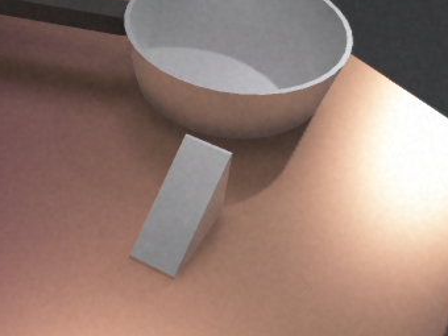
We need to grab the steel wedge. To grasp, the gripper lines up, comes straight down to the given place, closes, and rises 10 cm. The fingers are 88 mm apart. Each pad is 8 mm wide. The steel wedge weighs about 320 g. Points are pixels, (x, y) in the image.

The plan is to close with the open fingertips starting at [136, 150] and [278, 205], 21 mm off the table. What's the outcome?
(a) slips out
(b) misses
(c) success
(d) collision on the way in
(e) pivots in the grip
c
